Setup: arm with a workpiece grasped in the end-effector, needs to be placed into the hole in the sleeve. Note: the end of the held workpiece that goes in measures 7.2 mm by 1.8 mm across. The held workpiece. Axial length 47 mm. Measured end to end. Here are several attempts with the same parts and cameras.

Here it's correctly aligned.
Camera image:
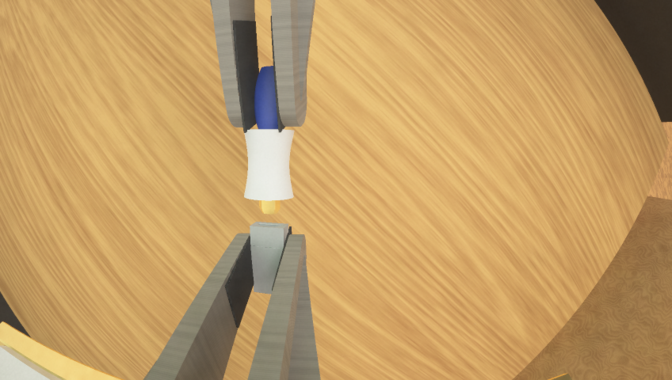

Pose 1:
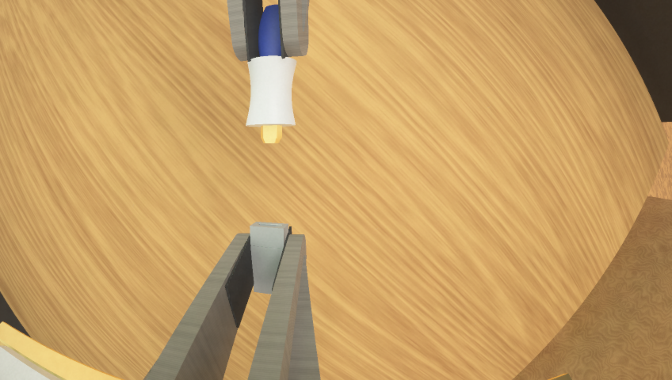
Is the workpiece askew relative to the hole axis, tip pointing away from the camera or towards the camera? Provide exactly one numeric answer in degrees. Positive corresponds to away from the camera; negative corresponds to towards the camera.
0
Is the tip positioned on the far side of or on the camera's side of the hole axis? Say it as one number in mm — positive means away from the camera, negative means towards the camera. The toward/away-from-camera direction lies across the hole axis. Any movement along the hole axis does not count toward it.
1.5
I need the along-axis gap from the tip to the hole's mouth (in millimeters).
26.4 mm

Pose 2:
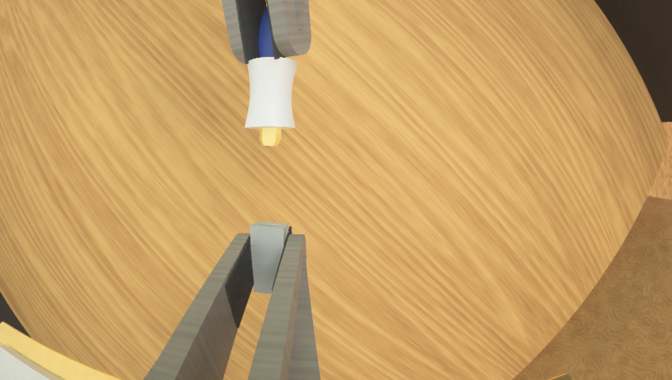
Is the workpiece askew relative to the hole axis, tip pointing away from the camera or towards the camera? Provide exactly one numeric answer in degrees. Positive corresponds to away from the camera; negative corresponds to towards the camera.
0
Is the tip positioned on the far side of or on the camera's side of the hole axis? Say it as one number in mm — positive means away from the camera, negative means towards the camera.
-0.1
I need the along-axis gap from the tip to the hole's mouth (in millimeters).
25.6 mm

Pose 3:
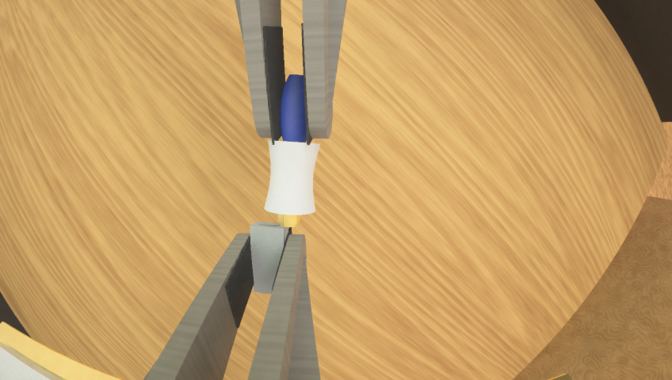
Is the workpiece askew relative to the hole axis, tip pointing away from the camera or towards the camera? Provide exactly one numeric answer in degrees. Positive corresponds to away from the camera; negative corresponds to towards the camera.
1
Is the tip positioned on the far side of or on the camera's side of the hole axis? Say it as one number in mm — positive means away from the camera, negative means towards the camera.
-3.1
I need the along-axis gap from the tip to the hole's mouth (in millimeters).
0.3 mm

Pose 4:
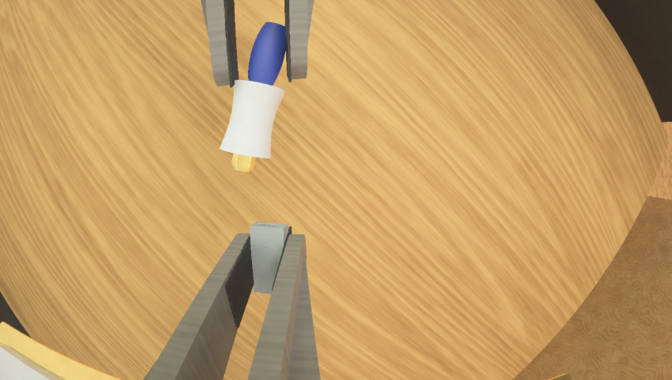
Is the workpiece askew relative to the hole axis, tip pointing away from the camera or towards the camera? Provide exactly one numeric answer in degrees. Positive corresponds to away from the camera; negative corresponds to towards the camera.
4
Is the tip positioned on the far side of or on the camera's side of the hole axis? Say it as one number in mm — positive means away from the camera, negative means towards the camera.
-1.5
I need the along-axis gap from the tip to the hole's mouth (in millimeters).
17.8 mm

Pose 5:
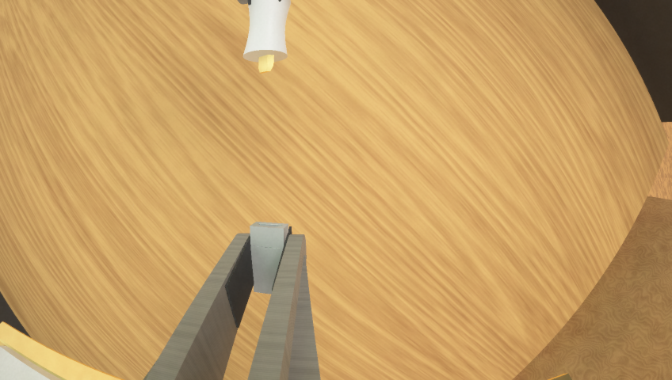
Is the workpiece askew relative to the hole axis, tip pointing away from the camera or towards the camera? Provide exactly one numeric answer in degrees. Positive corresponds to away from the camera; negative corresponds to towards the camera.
0
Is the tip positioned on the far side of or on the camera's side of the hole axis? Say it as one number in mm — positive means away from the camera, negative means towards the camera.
6.6
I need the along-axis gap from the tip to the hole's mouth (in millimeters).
50.8 mm
